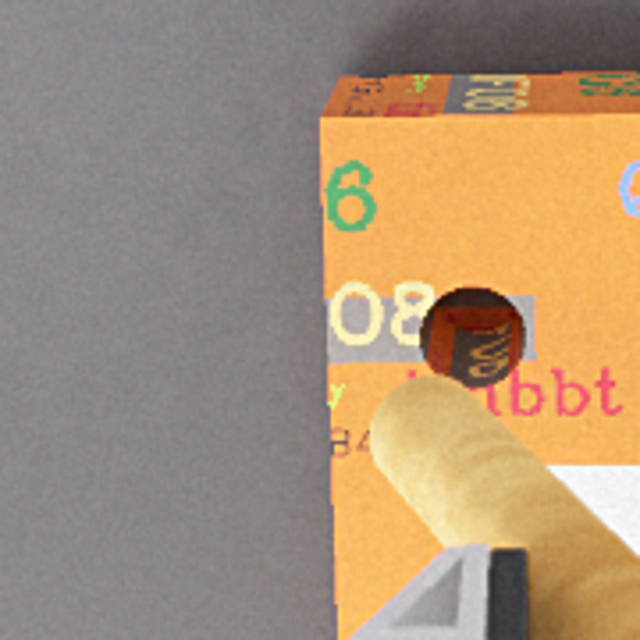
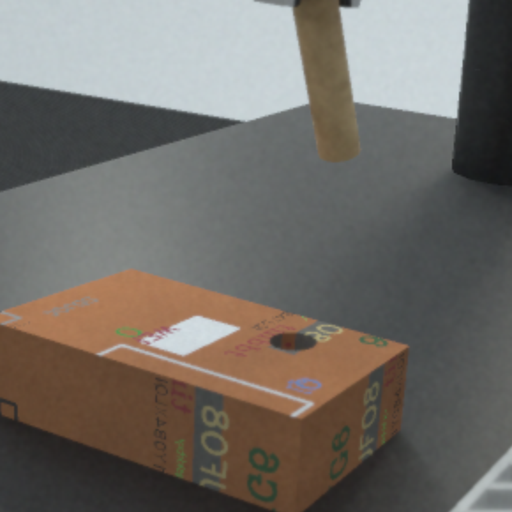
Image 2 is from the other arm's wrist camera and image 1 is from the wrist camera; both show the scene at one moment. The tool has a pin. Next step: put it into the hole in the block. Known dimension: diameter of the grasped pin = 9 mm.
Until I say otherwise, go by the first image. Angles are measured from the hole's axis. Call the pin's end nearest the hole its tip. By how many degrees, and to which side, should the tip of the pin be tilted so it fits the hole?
21° to the right

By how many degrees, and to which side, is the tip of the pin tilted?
21° to the left

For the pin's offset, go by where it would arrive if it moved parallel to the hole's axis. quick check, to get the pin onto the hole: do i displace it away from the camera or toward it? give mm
away from the camera, 7 mm

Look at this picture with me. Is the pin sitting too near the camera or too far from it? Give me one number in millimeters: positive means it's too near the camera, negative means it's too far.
+7 mm

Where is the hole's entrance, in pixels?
(472, 337)

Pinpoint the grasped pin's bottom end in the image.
(425, 431)

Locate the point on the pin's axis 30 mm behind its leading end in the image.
(574, 591)

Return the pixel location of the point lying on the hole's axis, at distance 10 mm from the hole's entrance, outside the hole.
(469, 370)

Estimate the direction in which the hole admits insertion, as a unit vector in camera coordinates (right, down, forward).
[0.00, -0.23, 0.97]

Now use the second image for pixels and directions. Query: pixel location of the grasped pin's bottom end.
(339, 151)

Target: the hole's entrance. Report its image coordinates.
(293, 341)

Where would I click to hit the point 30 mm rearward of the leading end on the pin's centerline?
(317, 18)

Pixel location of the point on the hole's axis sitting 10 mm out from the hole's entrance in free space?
(296, 300)

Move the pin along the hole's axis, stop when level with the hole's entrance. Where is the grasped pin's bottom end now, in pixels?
(324, 346)

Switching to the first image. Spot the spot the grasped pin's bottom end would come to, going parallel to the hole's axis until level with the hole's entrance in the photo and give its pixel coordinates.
(449, 270)

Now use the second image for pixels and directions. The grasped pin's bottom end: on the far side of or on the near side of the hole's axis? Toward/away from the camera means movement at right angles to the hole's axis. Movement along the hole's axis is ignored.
near side

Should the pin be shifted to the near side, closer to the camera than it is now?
No

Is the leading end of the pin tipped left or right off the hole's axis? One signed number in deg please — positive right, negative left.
+12

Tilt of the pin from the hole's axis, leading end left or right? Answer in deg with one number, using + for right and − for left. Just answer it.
+12
